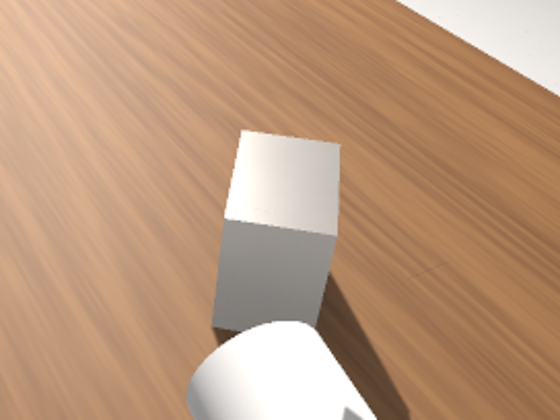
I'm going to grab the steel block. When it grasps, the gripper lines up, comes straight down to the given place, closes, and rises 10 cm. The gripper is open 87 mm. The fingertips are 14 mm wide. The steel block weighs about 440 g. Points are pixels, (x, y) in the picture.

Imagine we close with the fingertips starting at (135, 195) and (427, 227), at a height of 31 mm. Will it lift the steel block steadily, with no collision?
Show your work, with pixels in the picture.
Way in: clear.
The fingers overlap it by 13 mm from their tips.
Width at the pads: 30 mm
Once gripped, the pads press on it head-on.
Weight: about 440 g
Center of mass: (275, 235), 1 mm horizontally from the middle of where it's gripped
The pads can hold that.
Answer: Yes
